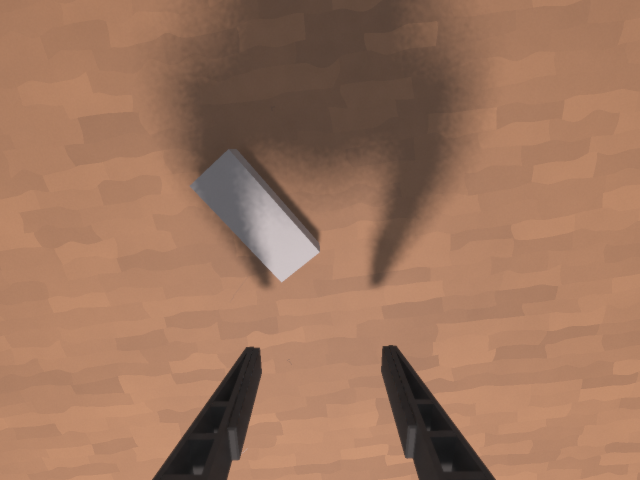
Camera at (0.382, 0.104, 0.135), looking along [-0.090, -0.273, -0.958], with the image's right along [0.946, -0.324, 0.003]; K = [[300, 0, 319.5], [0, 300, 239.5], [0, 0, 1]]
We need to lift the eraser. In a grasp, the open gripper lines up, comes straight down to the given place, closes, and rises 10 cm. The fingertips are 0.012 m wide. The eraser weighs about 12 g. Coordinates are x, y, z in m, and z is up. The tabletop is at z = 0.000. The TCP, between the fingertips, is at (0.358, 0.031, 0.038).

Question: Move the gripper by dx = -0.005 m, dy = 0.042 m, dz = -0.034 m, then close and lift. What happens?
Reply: It's held firmly, and lifts cleanly.

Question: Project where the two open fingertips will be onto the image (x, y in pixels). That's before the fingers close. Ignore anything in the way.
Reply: (230, 239) and (331, 237)

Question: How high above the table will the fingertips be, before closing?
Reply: 0.004 m
